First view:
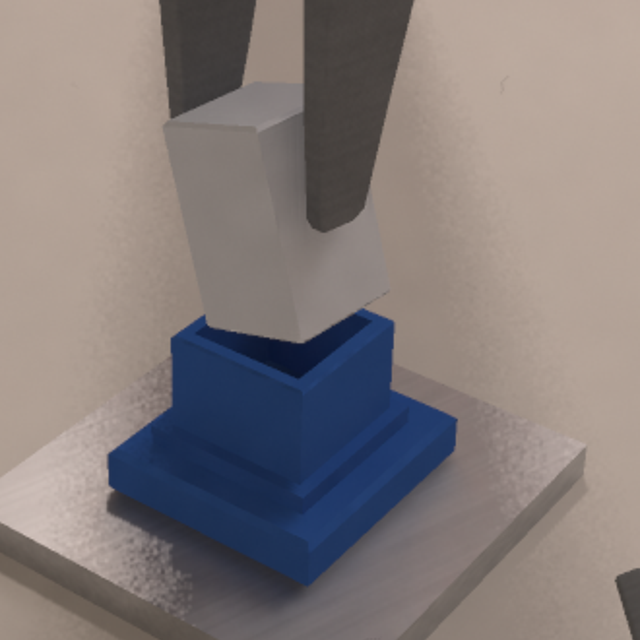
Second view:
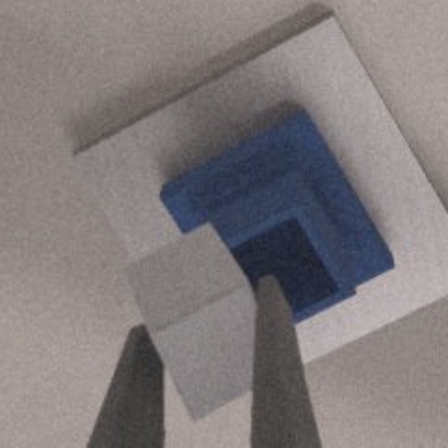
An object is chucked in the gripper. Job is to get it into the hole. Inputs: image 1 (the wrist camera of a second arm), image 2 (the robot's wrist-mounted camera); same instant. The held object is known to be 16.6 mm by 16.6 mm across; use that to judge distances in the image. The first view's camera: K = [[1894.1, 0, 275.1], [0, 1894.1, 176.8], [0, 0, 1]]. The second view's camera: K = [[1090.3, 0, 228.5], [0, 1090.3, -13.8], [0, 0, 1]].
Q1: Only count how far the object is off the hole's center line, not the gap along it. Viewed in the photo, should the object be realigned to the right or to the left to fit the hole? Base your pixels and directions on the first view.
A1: Left
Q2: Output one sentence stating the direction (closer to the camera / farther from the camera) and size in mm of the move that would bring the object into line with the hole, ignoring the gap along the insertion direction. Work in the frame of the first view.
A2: Move it 16.7 mm farther from the camera.
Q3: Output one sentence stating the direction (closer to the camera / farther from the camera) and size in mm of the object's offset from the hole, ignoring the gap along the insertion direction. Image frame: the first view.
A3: The object is 16.7 mm closer to the camera.
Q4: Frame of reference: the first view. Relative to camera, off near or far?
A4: Near
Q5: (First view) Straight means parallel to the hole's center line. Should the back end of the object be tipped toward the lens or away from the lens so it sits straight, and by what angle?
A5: Toward the lens, 12°
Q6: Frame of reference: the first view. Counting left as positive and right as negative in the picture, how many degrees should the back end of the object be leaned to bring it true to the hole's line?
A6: -13°
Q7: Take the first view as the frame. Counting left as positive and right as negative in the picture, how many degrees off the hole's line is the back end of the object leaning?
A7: 13°
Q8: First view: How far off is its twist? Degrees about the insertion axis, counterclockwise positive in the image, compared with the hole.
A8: -7
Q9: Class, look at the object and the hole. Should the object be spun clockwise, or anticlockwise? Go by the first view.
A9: anticlockwise
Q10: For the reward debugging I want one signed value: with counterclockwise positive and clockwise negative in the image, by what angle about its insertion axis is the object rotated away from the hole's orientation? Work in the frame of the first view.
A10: -7°
